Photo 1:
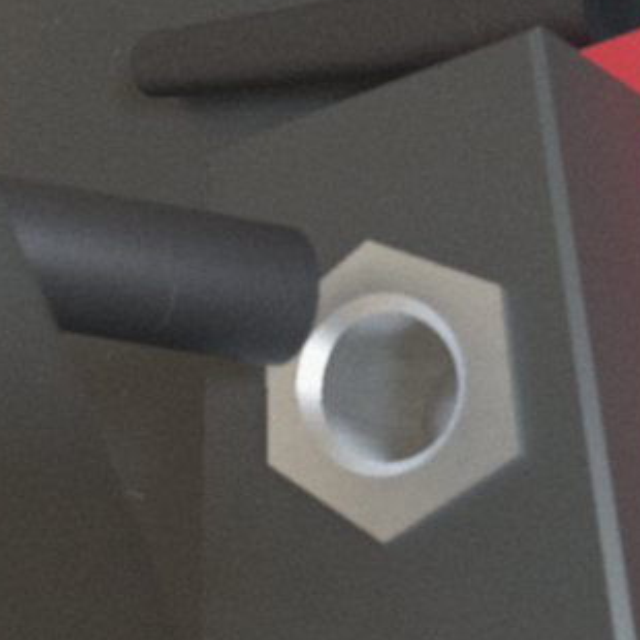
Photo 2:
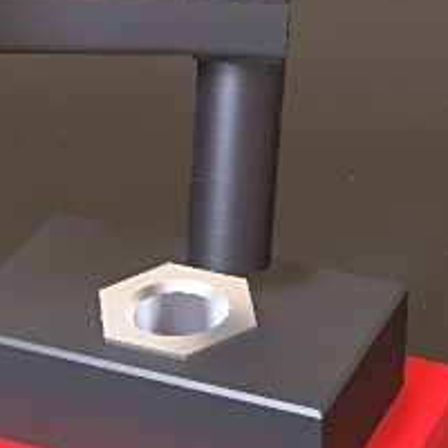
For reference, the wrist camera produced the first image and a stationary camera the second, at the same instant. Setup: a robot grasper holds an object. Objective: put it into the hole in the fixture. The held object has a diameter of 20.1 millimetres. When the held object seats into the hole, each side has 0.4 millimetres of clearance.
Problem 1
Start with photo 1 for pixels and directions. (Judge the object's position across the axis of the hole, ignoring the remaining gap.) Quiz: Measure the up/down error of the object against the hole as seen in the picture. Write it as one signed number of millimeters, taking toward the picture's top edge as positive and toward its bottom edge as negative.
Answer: +6.2 mm
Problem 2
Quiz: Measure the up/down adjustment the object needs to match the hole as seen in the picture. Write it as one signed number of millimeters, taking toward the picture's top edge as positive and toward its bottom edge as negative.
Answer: -6.2 mm
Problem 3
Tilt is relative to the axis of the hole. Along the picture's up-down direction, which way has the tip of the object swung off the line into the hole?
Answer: Upward
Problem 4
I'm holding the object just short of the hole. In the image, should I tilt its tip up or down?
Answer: Down
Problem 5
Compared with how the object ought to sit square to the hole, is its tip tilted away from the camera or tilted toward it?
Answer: Toward it
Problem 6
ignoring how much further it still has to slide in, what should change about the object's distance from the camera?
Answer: make it closer
